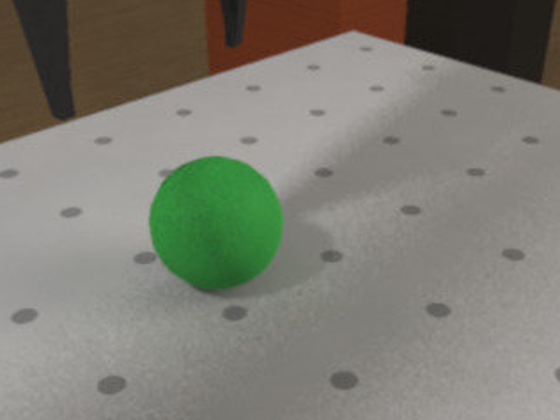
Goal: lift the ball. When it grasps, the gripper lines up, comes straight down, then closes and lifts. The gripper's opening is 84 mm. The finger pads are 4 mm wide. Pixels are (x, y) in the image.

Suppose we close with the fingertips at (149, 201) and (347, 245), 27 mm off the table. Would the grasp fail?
No.
